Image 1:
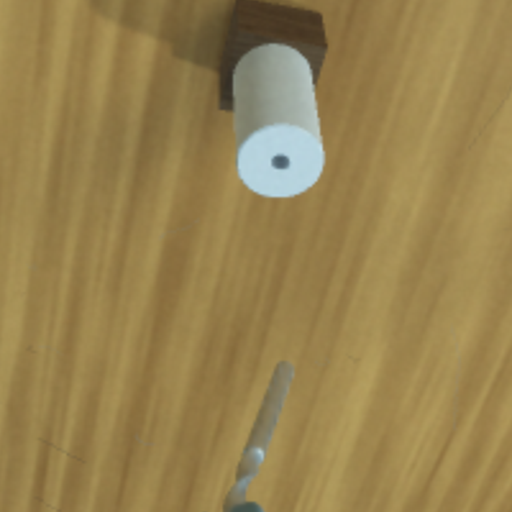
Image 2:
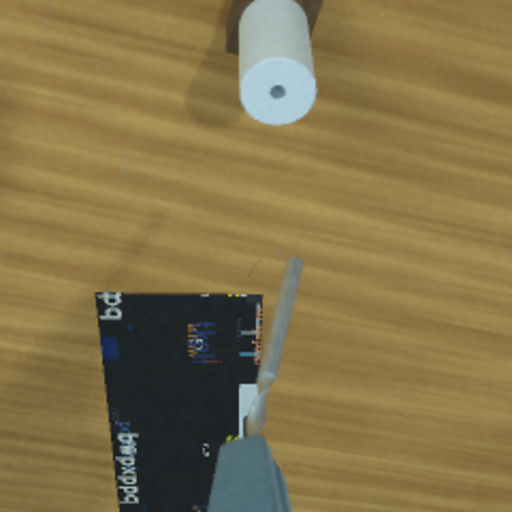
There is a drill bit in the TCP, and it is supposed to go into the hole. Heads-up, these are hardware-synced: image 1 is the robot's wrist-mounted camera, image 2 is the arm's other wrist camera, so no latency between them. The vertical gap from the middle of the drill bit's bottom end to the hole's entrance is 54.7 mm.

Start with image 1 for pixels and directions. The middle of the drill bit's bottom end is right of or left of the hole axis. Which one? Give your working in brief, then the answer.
Leading end at [285, 368], hole at [279, 162]
Gap along the axis ≈ 54.7 mm
Pushed straight in, it lands at [269, 168]
Its miss has a component of 10.7 px left
Scale that way ≈ 5.22 px/mm
Offset = 10.7 / 5.22 = 2.0 mm
Answer: left
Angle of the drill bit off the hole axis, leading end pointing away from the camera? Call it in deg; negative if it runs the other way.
14
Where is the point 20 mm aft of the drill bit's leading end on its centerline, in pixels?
[258, 441]
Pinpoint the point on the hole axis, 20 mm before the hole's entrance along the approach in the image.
[285, 225]
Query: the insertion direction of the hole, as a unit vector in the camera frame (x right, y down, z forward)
[0.01, -0.62, 0.79]
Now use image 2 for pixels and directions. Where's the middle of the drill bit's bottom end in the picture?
[295, 260]
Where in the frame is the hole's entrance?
[277, 93]
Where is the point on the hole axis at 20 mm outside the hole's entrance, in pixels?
[281, 142]
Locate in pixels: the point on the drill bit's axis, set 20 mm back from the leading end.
[271, 359]
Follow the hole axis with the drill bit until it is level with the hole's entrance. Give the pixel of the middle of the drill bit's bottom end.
[283, 101]
